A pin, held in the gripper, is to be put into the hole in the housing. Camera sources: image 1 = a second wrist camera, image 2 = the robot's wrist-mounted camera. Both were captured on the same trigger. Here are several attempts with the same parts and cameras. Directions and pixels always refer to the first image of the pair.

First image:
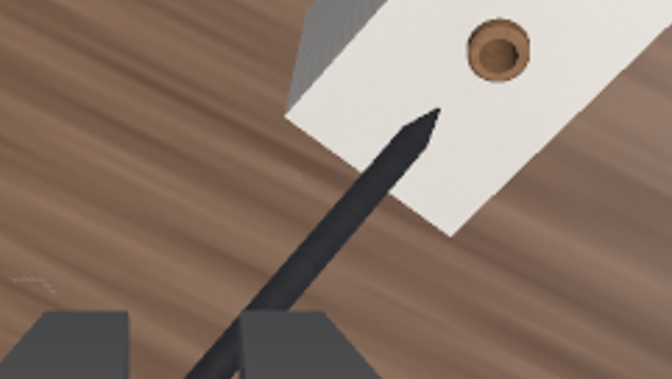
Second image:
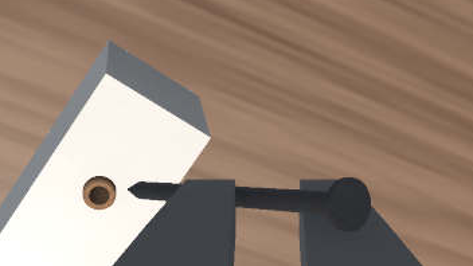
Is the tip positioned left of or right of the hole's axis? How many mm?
6.3 mm left
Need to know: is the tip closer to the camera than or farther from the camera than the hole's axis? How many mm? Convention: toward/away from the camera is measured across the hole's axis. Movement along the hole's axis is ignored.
2.8 mm farther
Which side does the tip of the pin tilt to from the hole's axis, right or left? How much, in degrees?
30° right
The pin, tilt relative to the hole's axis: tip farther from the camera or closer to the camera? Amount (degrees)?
15° closer
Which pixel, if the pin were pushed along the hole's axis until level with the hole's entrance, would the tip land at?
[439, 82]
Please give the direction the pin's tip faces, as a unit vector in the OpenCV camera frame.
[0.59, -0.64, 0.49]
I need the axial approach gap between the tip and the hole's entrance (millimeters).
6.3

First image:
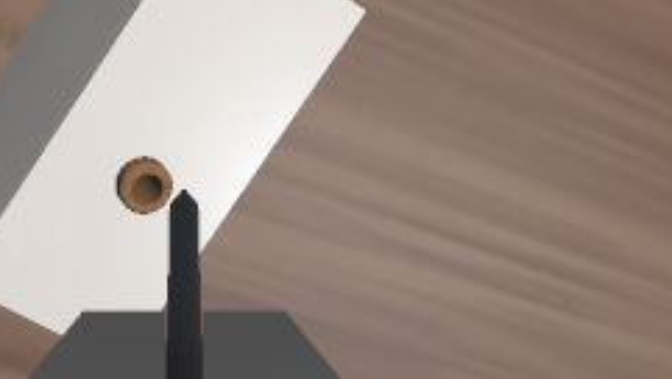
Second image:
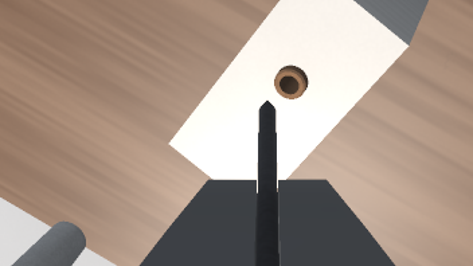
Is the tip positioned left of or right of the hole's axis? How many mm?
2.9 mm right
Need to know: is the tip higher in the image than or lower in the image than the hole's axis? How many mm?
1.5 mm higher
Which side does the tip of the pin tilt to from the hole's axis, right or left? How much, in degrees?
17° right
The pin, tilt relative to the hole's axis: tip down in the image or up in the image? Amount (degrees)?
2° up
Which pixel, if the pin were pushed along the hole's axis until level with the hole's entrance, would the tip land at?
[170, 174]
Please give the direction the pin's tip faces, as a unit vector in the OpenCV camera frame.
[0.00, -0.44, 0.90]
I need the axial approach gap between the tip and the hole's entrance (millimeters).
5.3

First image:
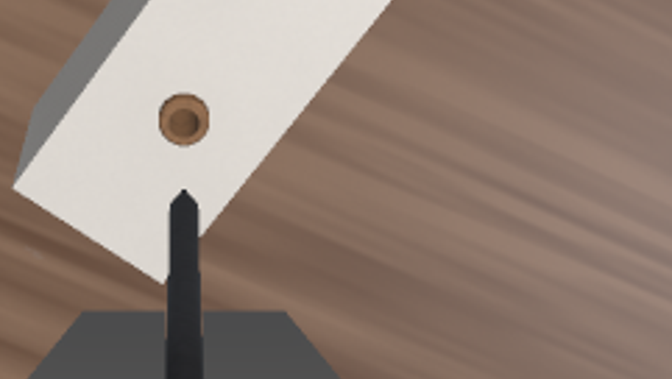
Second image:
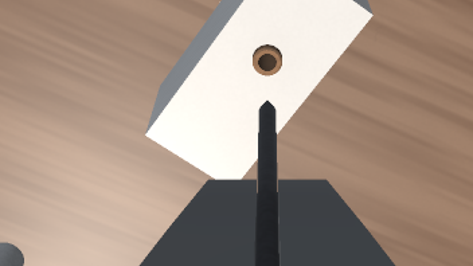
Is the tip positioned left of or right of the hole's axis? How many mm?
0.0 mm
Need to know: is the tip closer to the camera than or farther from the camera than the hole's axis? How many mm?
0.0 mm
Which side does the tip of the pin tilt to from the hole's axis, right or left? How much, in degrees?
0°
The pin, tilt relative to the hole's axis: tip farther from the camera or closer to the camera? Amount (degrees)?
0°
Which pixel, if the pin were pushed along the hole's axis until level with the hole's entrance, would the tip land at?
[184, 123]
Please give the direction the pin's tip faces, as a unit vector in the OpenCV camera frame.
[0.00, -0.44, 0.90]
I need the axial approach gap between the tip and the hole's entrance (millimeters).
21.2

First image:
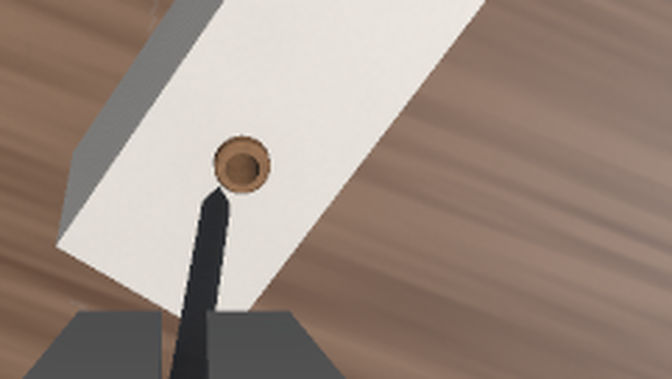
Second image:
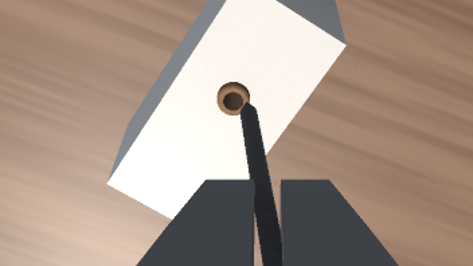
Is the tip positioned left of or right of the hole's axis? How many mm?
2.8 mm left
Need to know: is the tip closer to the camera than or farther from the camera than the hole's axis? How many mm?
0.8 mm farther
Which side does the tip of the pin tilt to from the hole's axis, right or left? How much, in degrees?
5° right
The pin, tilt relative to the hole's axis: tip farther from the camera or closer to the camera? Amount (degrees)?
0°
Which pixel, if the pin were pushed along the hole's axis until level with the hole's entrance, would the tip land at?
[218, 178]
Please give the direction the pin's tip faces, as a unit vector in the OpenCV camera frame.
[0.09, -0.44, 0.89]
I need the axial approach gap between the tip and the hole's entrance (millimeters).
3.2

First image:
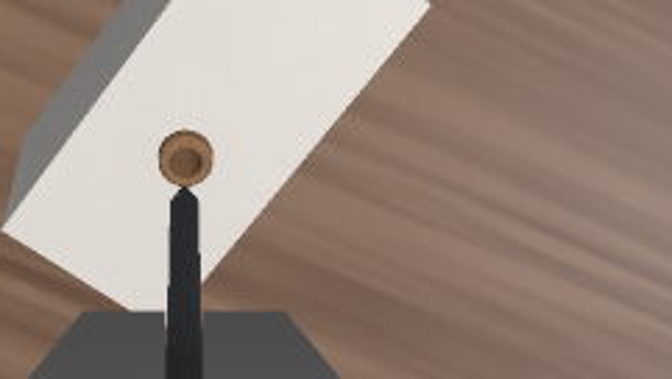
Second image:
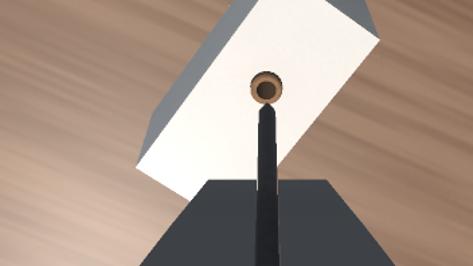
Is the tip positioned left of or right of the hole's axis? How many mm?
0.1 mm left
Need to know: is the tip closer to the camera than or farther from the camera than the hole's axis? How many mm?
0.0 mm
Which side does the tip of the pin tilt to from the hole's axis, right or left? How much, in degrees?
0°
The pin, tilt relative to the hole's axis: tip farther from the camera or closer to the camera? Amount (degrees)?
0°
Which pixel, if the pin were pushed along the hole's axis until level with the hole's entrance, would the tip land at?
[184, 162]
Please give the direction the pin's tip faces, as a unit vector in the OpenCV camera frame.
[0.00, -0.45, 0.89]
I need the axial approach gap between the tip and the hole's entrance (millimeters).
6.8
